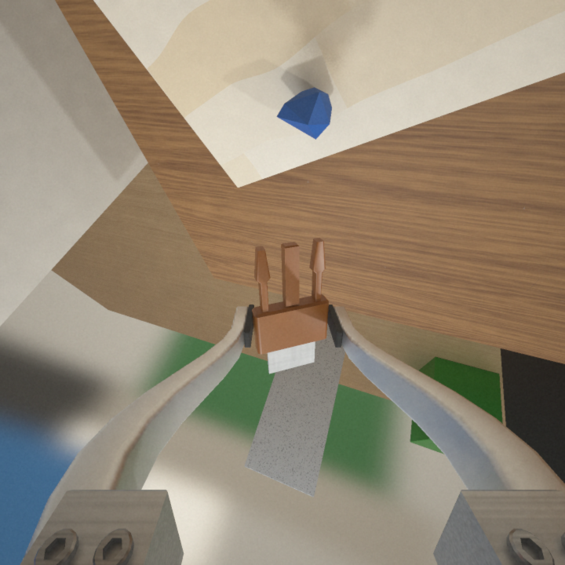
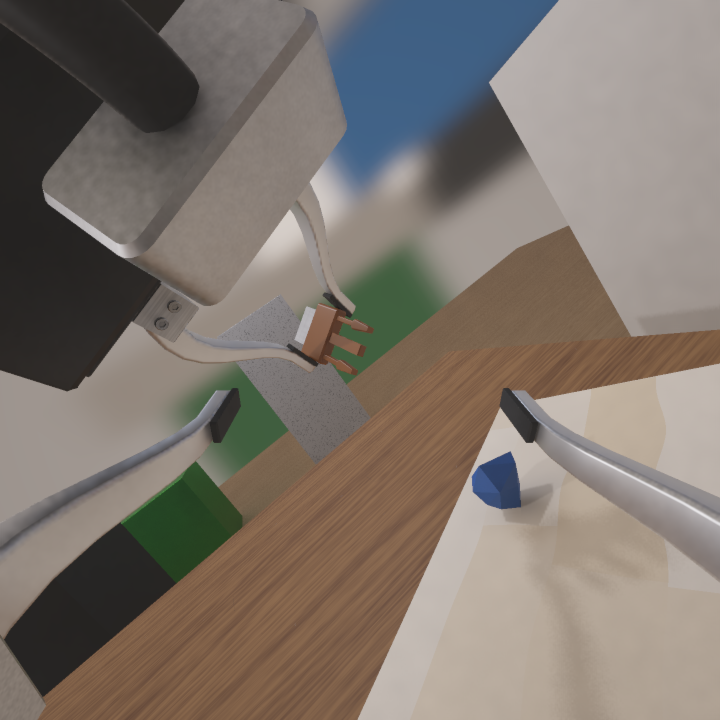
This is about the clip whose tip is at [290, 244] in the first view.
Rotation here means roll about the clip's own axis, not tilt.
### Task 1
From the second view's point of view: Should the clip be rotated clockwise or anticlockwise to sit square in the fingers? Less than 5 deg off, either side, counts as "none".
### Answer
clockwise
